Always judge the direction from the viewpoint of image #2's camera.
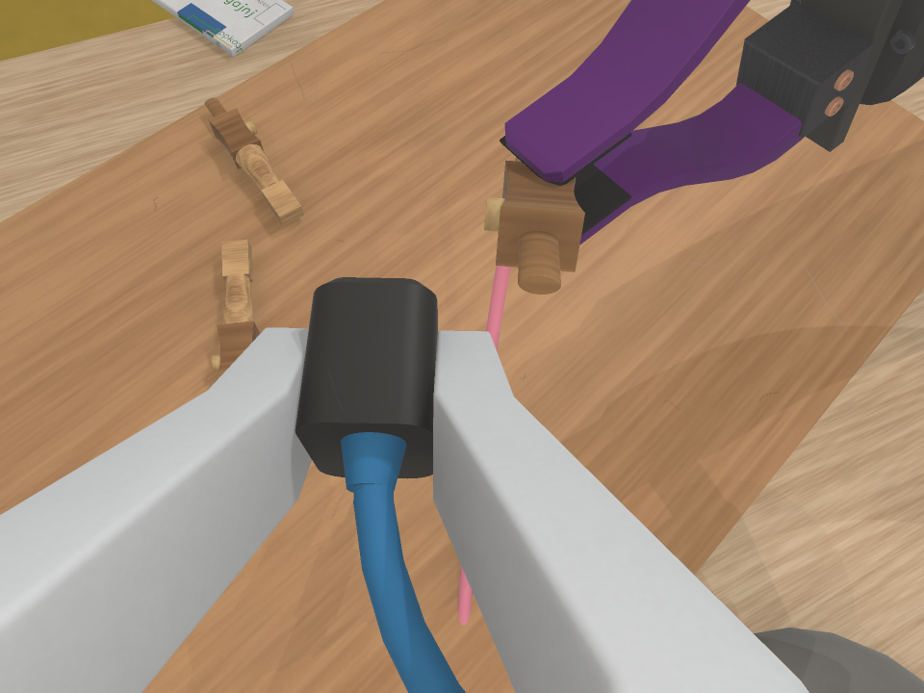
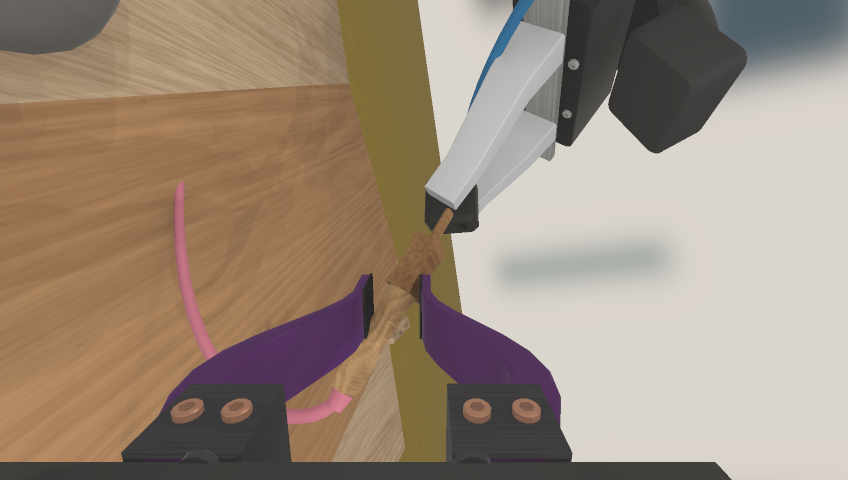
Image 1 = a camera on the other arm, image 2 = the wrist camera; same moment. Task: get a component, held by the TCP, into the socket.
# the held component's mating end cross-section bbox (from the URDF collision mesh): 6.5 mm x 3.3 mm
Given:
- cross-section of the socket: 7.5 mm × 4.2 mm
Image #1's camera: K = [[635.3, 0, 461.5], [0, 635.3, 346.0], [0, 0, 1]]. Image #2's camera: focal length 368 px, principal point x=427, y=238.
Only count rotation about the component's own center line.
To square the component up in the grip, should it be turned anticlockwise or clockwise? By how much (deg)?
Clockwise, 15.0 deg
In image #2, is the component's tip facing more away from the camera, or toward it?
Away
